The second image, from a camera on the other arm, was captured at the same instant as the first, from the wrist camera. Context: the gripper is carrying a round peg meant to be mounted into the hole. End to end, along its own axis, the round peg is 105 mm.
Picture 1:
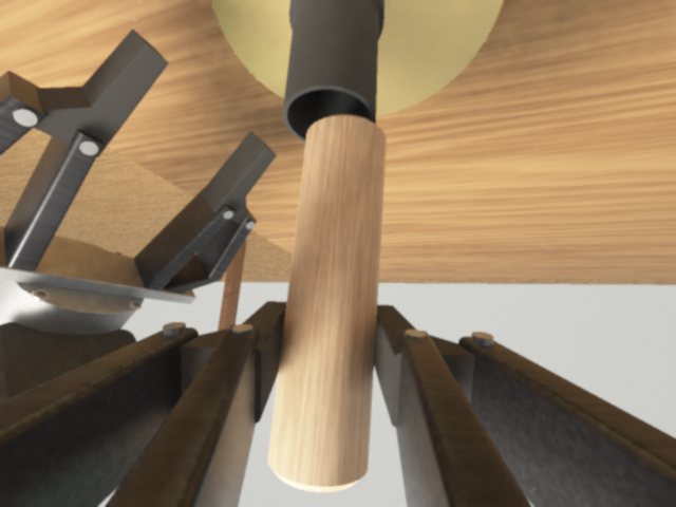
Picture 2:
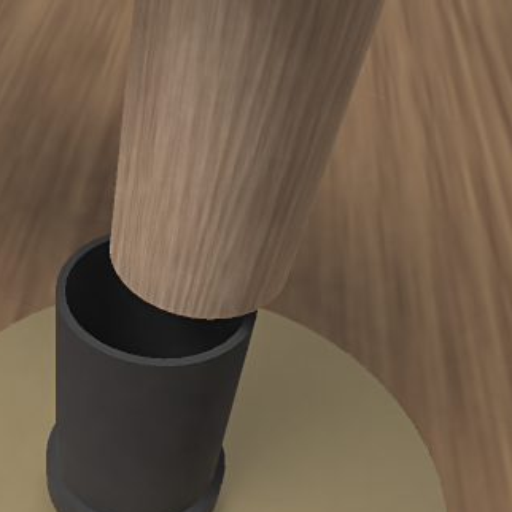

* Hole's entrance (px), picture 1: (329, 121)
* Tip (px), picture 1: (346, 136)
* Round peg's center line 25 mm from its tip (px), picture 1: (340, 202)
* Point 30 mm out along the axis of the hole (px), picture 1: (323, 201)
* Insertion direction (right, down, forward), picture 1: [0.06, -0.97, 0.26]
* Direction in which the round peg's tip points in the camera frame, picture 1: [0.09, -0.97, 0.21]
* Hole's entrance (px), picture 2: (156, 291)
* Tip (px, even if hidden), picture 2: (197, 262)
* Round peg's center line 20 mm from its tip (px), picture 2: (220, 155)
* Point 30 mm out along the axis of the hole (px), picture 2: (179, 118)
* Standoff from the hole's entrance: 3 mm
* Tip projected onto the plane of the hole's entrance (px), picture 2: (194, 276)
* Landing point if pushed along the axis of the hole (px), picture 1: (347, 129)

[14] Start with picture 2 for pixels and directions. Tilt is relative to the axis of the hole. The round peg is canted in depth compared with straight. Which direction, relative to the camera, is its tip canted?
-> Away from the camera

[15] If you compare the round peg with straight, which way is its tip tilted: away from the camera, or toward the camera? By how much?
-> Away from the camera, 2.4 degrees

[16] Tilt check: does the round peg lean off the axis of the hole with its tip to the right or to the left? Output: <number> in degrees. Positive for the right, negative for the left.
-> -1.8

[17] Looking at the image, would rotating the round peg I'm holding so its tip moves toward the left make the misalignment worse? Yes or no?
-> Yes

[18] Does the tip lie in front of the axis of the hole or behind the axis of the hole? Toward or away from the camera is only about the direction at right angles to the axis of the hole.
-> Behind

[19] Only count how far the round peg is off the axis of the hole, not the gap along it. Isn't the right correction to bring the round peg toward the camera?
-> Yes

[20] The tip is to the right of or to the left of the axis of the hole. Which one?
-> Right

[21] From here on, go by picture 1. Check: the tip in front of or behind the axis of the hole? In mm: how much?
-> 4 mm behind

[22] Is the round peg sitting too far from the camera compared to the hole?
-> Yes
